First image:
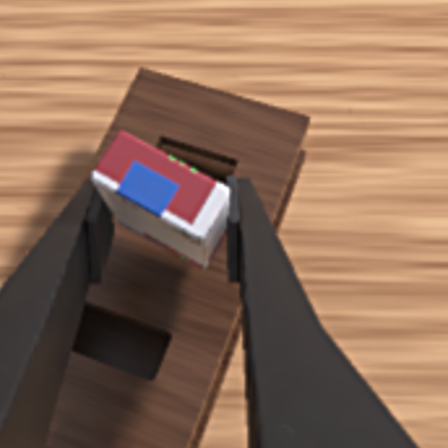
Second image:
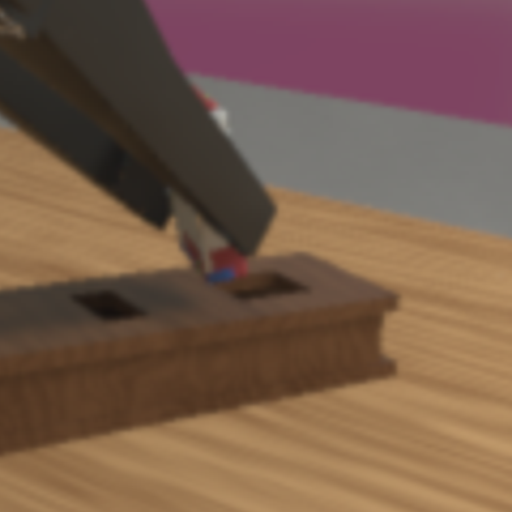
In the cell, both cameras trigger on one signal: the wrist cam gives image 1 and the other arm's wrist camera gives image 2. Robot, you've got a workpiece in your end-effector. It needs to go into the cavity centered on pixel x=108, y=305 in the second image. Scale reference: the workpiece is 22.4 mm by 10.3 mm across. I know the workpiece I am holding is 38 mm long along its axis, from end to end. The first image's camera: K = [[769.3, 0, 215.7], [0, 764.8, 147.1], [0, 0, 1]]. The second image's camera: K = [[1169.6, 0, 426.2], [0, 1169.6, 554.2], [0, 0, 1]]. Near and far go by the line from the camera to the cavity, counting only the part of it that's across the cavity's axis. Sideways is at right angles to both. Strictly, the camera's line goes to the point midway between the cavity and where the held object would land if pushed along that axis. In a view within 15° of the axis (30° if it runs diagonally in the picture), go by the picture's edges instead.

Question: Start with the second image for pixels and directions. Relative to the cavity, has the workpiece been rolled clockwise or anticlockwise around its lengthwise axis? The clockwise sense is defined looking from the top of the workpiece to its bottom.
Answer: clockwise

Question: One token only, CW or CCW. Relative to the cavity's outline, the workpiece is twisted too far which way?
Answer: CW

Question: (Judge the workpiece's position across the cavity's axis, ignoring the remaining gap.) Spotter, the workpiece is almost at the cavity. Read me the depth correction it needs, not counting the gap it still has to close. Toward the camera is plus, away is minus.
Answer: +6.9 mm

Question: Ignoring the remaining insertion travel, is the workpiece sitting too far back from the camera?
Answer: Yes.

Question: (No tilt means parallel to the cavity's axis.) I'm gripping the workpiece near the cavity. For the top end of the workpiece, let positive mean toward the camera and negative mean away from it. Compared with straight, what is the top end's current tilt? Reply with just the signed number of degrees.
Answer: 11

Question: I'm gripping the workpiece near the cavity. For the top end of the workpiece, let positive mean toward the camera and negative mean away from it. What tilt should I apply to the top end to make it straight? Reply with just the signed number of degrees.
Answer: -11

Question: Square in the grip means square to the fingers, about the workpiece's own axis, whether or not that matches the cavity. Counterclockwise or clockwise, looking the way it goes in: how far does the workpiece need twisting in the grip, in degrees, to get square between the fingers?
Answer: counterclockwise, 30 degrees

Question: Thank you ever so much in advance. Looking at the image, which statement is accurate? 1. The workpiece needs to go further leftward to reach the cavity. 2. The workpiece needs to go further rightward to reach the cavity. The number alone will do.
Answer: 1

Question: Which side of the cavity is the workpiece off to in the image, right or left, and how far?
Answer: Right, 24.9 mm

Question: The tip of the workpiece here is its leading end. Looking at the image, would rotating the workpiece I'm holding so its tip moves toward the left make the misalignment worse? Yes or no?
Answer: No

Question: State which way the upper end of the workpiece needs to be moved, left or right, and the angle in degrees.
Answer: Right, 7 degrees

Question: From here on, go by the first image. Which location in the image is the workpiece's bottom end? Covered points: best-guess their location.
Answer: [172, 225]

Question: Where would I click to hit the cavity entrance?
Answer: [114, 339]

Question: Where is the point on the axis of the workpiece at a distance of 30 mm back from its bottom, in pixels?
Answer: [162, 194]

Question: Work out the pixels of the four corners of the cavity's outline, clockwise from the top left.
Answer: [76, 297], [174, 333], [153, 382], [54, 344]

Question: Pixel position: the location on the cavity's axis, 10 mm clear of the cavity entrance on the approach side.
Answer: [106, 325]

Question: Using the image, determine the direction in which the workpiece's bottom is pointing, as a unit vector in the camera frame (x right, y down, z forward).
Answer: [0.00, 0.29, 0.96]

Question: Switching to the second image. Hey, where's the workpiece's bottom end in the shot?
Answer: [213, 261]

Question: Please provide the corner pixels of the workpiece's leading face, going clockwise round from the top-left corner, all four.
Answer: [181, 248], [217, 240], [246, 275], [209, 284]

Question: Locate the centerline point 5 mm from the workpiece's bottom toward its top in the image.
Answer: [210, 242]

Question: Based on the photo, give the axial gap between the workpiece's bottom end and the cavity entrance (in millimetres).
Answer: 8.4 mm

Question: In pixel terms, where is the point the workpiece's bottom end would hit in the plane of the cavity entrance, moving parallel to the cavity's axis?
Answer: [214, 296]

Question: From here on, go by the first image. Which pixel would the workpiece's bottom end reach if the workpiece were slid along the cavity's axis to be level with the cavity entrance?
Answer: [175, 240]
